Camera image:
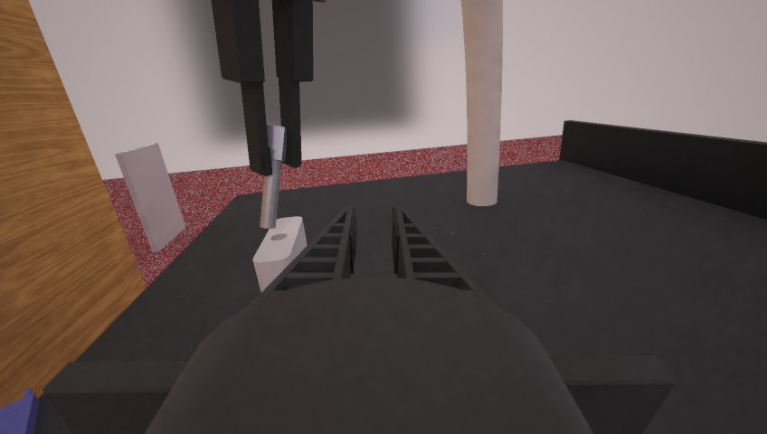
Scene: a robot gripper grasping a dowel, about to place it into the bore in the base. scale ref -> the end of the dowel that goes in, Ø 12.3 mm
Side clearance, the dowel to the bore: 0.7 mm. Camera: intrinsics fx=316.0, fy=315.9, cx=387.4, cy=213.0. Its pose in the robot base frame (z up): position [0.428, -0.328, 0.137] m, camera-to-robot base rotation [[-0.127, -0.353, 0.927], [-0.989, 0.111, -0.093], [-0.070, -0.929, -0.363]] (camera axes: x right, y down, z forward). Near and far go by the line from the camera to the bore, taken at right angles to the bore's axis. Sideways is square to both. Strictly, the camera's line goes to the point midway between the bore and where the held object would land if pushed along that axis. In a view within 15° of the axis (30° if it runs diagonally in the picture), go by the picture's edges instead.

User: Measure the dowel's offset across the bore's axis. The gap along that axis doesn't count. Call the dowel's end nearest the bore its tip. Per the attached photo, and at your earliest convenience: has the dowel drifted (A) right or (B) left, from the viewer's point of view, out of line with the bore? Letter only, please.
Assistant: B
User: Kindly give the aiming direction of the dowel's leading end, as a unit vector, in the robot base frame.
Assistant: [-0.22, 0.23, -0.95]
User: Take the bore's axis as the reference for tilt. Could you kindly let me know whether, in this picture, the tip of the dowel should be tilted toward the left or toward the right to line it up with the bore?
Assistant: The tip should be tilted toward the right.
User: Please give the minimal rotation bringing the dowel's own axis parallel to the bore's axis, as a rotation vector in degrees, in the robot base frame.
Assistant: [-13, -13, 0]
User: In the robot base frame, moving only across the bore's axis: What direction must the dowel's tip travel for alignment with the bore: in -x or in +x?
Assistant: +x
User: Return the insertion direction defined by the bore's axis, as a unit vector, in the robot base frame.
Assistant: [0.00, 0.00, -1.00]
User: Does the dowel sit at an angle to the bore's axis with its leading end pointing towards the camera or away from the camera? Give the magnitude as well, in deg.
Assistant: Towards, 9 degrees
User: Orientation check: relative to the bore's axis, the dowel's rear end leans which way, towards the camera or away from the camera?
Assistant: Away
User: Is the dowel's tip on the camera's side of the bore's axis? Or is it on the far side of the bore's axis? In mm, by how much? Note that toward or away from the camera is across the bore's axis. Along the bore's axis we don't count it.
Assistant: Unclear from this view: somewhere between 11.0 mm to the camera's side and 1.0 mm to the camera's side. I'd look again from closer, or from another side.
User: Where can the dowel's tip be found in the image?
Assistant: (267, 227)
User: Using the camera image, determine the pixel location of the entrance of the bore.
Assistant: (278, 236)
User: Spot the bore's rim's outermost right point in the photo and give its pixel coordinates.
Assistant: (287, 235)
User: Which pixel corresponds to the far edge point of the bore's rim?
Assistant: (278, 234)
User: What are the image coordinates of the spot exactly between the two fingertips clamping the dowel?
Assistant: (277, 168)
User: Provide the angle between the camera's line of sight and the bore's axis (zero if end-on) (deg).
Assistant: 67 degrees
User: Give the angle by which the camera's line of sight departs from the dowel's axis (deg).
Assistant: 79 degrees
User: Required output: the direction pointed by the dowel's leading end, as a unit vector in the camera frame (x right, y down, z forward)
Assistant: [-0.13, 0.98, 0.12]
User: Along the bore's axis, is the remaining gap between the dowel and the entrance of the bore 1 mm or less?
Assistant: No
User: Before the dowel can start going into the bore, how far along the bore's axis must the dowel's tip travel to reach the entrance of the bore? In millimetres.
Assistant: 12.3 mm
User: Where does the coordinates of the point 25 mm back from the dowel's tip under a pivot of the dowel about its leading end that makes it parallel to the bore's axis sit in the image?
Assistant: (261, 198)
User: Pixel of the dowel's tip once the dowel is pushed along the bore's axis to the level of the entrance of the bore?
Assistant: (270, 240)
